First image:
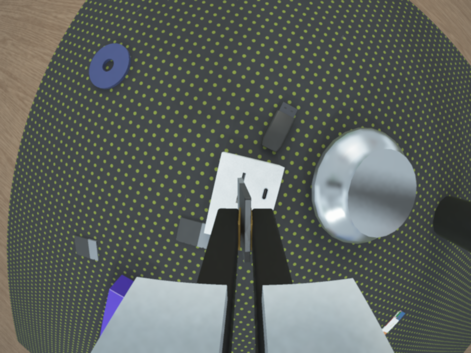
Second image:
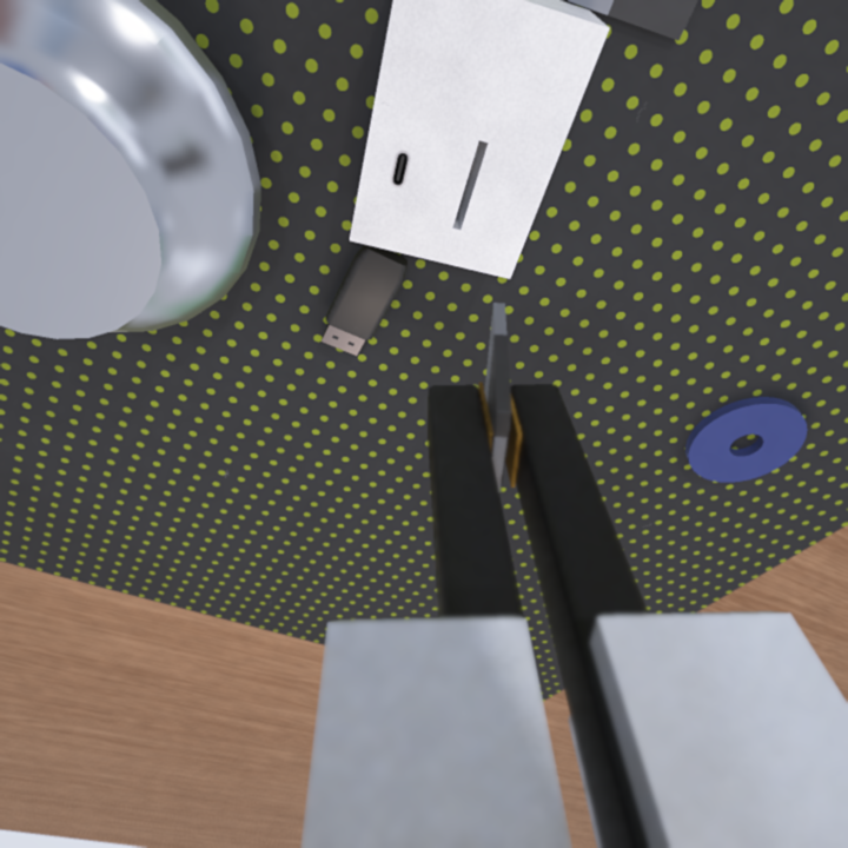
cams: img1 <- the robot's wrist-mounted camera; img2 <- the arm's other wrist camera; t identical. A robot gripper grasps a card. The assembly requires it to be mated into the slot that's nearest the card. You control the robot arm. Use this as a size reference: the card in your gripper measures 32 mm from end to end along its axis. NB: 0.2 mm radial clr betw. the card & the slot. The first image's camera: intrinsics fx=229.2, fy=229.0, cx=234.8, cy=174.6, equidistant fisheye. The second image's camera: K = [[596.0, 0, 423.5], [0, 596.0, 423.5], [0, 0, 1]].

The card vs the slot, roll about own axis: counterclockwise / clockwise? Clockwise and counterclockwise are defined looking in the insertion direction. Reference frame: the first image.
counterclockwise
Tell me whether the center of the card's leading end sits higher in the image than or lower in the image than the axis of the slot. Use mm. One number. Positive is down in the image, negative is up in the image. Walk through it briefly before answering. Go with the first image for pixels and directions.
Leading end at (239, 202), slot at (240, 188)
Gap along the axis ≈ 69.6 mm
Pushed straight in, it lands at (239, 180)
Its miss has a component of 7.2 px up in the image
Scale that way ≈ 1.29 px/mm
Offset = 7.2 / 1.29 = 5.6 mm
So: -5.6
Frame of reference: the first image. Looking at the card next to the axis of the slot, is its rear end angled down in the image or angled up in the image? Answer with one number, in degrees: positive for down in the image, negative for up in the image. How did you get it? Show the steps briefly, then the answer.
Leading end at (239, 202)
30 mm back along its center line: (247, 230)
If it were straight, that would be at (240, 224)
The difference has a component of 5.8 px down in the image
At about 2.77 px/mm, that's 5.8 / 2.77 = 2.1 mm
Its rear end leans asin(2.1 / 30) = 4° that way, so its leading end points up in the image
So: 4
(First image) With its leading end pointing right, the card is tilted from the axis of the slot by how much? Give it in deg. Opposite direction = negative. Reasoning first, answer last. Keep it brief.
Leading end at (239, 202)
30 mm back along its center line: (247, 230)
If it were straight, that would be at (240, 224)
The difference has a component of 6.7 px right
At about 2.98 px/mm, that's 6.7 / 2.98 = 2.2 mm
Its rear end leans asin(2.2 / 30) = 4° that way, so its leading end points left
So: -4
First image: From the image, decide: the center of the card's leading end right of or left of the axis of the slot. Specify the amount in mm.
1.2 mm left
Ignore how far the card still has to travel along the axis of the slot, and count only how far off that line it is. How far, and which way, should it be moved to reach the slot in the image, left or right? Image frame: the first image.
1.2 mm right
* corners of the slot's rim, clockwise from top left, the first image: (242, 172), (246, 173), (238, 203), (235, 202)
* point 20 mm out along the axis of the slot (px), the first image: (241, 193)
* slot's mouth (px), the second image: (469, 187)
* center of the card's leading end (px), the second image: (493, 359)
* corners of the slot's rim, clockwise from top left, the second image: (479, 140), (488, 142), (460, 230), (452, 228)
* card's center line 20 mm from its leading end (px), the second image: (494, 424)
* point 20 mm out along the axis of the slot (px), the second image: (473, 219)
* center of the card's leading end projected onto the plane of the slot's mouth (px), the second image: (472, 207)
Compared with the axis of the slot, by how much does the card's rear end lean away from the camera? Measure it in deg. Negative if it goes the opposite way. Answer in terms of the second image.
-5
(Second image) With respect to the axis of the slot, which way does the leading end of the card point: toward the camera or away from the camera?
away
